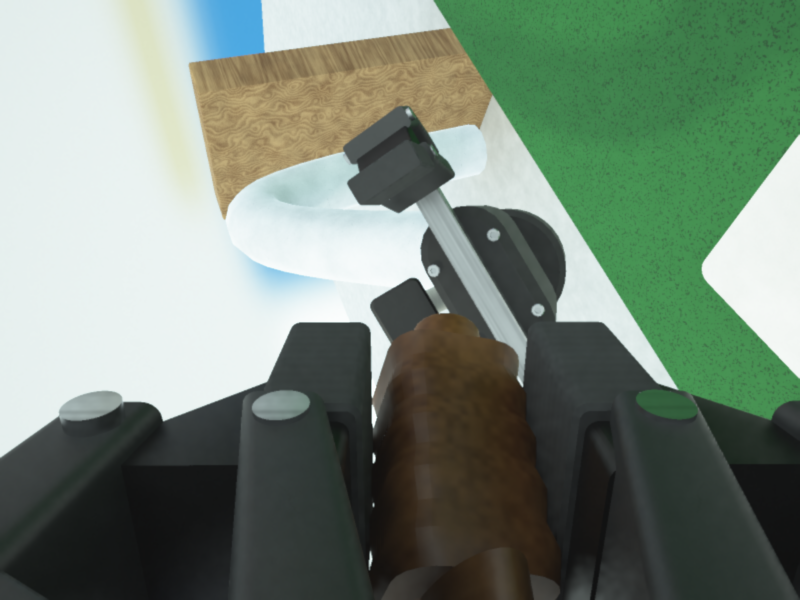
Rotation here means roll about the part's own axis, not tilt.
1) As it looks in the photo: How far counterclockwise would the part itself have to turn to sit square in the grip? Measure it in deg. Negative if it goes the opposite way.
13.4
